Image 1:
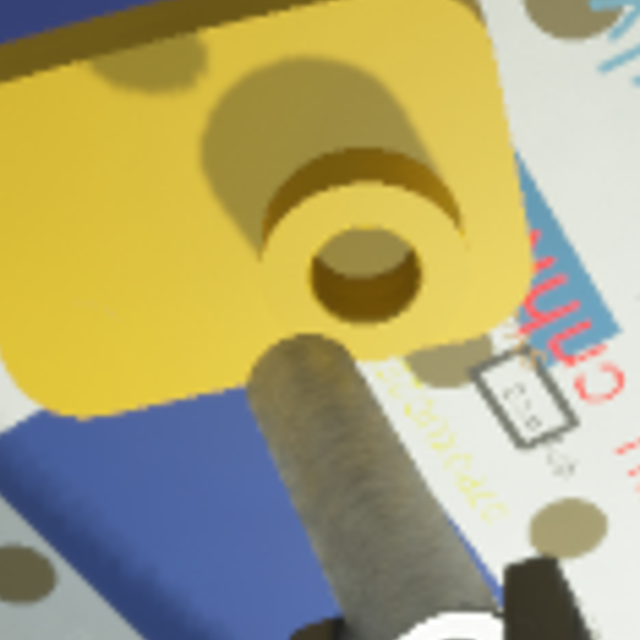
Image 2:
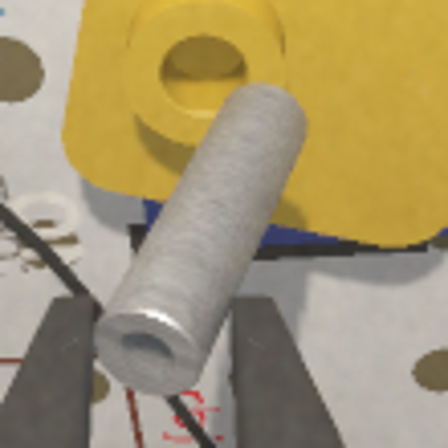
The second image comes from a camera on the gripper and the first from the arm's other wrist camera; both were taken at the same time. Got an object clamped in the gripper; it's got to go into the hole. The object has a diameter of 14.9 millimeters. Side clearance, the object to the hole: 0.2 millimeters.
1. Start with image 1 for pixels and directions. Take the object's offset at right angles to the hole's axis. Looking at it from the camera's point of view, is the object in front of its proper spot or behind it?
behind
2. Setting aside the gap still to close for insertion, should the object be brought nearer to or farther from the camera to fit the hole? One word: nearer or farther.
nearer
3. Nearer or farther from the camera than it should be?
farther
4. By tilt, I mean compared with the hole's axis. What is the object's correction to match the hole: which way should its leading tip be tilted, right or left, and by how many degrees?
Right, 14.3 degrees
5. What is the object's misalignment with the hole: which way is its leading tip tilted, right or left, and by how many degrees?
Left, 14.3 degrees
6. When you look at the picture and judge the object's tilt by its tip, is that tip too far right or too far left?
The tip is too far left.
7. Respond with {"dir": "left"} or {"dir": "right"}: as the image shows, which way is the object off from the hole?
{"dir": "left"}
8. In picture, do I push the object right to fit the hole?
Yes
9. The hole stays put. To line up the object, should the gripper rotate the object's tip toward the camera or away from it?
Rotate the tip 5.2° toward the camera.
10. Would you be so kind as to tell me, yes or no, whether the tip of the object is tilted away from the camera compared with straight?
Yes
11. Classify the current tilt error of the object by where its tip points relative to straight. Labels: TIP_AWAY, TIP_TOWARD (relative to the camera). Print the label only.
TIP_AWAY
